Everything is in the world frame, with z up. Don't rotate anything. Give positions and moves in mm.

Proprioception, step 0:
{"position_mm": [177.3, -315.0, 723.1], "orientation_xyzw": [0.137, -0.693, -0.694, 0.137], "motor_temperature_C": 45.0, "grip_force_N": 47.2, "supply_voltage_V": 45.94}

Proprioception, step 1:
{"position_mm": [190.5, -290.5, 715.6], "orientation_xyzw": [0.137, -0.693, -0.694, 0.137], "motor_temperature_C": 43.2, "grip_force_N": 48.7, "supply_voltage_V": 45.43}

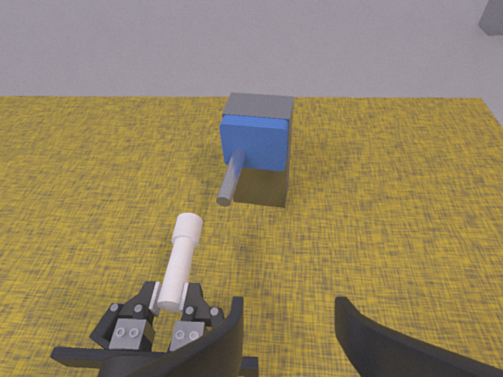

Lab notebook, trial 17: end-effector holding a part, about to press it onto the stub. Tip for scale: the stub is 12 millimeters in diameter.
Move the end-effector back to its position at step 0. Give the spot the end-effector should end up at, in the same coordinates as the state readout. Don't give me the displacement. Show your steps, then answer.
Now at [190.5, -290.5, 715.6]
Move by [-13.2, -24.5, 7.5]
x: 190.5 - 13.2 = 177.3
y: -290.5 - 24.5 = -315.0
z: 715.6 + 7.5 = 723.1
Final answer: [177.3, -315.0, 723.1]

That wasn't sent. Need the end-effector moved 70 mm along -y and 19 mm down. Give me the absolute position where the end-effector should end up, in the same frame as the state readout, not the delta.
[190.5, -360.5, 696.6]
